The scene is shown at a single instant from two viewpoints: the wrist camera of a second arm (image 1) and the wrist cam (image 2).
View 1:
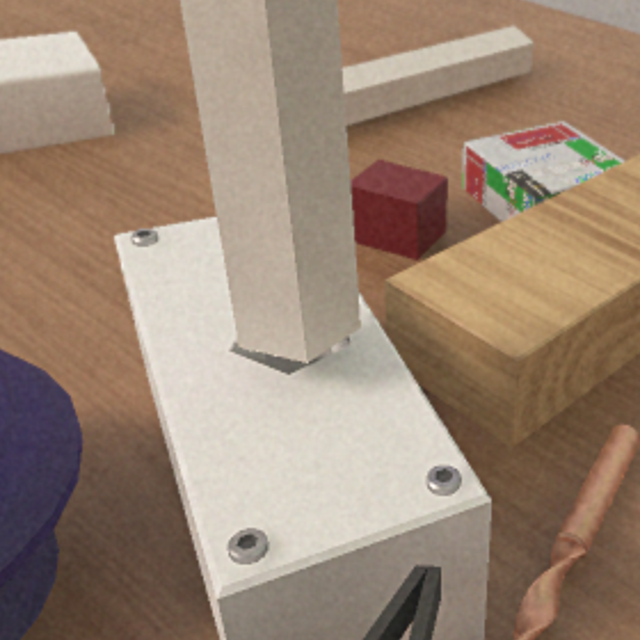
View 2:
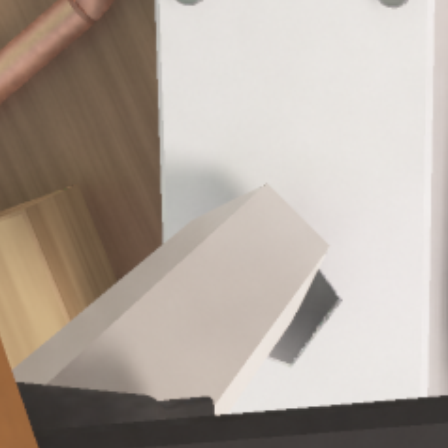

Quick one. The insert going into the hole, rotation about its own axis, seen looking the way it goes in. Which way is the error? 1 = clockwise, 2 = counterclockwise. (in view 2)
2

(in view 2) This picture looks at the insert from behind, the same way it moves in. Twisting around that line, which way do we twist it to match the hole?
Clockwise.

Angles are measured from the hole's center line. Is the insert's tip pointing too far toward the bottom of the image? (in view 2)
No

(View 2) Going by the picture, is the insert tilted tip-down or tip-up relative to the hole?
tip-up

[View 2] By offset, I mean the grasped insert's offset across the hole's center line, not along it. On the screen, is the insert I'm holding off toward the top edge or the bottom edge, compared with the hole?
top

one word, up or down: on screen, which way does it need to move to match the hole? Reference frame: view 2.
down
